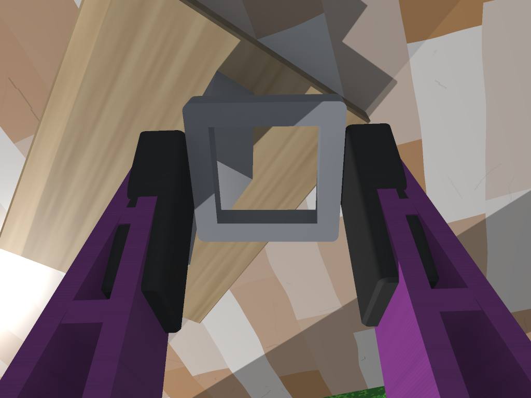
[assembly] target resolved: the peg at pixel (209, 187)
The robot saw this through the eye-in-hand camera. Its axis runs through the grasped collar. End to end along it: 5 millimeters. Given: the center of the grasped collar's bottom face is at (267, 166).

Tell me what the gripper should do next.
Swing the grasped collar's tail end 4.2° right and 7.1° away from the camera, pivoting on its leading end. Twist it 34.4° clockwise, as seen from its tail end. Shift the grasped collar 11.1 mm left and 10.3 mm away from the camera. Then slide it straight on.
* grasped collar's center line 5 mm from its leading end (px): (265, 177)
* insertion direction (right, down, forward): [-0.02, -0.58, 0.82]
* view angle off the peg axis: 34.0°
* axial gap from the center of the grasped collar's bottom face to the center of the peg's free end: 6.5 mm
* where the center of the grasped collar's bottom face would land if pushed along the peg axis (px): (266, 150)
